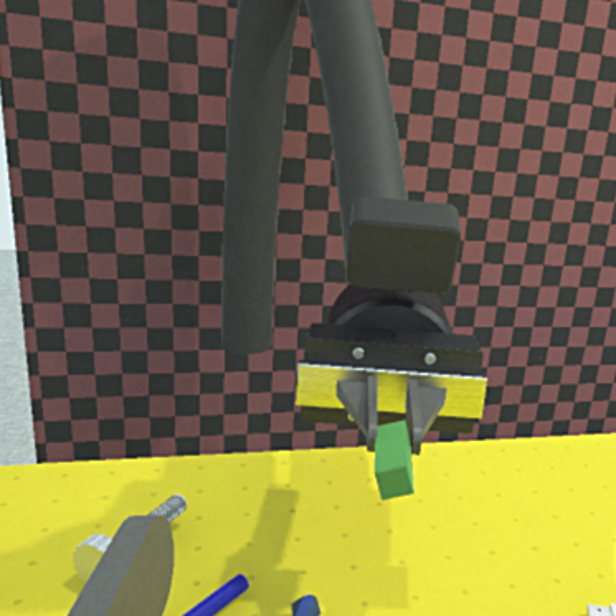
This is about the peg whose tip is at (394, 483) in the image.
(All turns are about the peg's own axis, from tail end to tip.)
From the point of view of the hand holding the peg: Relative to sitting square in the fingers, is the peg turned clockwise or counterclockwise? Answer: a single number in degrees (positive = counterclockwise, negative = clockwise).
-18
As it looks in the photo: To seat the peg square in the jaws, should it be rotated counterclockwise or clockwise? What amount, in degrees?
18 degrees clockwise
